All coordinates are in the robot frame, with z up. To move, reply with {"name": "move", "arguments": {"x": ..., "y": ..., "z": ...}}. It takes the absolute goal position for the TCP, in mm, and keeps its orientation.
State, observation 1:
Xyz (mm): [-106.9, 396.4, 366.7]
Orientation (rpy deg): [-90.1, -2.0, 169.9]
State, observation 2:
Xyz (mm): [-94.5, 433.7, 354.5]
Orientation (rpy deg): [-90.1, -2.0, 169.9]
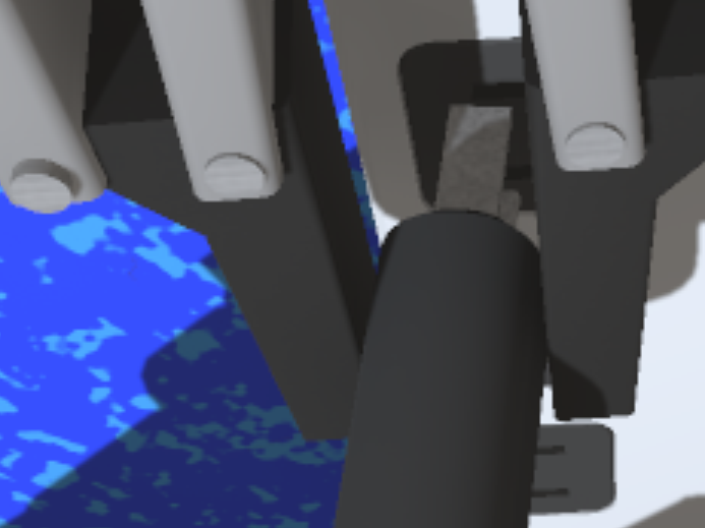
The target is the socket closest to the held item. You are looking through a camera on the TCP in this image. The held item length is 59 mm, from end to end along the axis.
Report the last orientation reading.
[-90.1, -2.0, 169.9]
